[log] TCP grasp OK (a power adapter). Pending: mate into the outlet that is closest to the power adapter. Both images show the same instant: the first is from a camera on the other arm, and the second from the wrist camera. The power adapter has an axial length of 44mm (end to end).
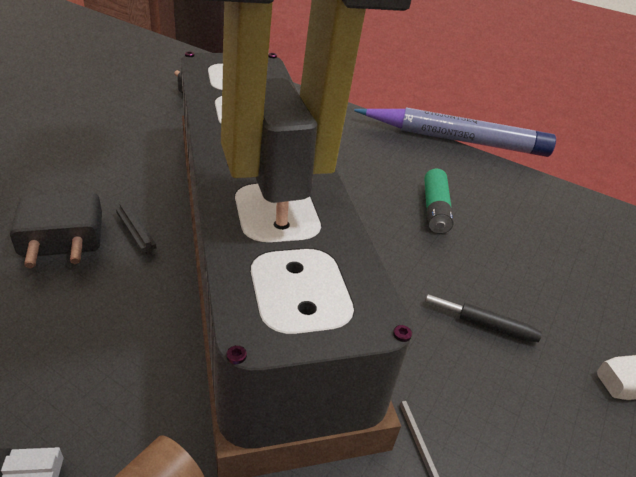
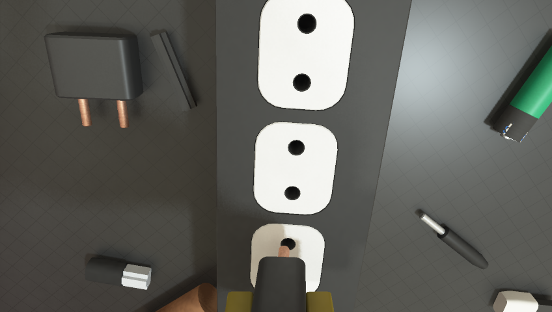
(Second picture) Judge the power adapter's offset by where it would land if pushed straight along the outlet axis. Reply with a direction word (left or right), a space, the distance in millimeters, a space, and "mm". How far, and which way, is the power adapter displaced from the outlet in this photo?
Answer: left 1.0 mm

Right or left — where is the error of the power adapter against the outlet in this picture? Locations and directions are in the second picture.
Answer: Left

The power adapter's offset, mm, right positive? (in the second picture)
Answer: -1.0 mm

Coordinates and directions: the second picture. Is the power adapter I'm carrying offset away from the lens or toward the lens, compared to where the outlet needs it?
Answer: It's offset away from the lens.

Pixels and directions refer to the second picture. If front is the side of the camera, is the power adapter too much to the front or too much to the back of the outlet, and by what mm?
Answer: Too much to the back, 1.3 mm.

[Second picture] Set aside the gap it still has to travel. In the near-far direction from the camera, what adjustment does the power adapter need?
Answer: Move it nearer the camera.

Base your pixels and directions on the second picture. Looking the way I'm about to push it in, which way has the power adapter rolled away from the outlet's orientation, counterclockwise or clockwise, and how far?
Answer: Counterclockwise, 3°.

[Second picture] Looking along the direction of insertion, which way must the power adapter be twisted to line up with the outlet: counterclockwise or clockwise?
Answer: clockwise

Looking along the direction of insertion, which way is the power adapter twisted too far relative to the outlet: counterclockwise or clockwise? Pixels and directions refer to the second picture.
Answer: counterclockwise

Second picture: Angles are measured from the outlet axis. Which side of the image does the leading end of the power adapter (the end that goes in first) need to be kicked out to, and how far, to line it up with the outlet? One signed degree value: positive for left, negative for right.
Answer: 2°
